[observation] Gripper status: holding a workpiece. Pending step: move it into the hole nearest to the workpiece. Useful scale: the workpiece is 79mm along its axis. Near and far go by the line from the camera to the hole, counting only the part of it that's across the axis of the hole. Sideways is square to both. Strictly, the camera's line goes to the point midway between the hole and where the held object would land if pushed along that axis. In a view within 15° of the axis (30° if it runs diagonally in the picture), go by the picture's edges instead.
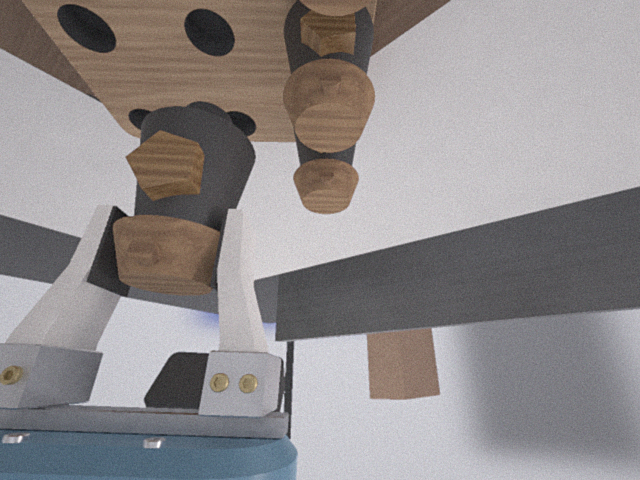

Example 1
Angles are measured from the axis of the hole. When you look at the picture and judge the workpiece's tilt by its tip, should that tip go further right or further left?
The tip should go further left.

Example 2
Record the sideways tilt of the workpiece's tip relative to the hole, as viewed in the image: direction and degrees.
Right, 2°

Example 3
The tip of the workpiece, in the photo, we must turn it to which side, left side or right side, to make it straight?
left

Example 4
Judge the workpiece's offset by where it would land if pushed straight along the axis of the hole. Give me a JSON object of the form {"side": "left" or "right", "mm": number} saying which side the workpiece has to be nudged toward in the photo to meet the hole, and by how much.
{"side": "left", "mm": 7.2}

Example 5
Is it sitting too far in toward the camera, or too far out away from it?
Too far out away from it
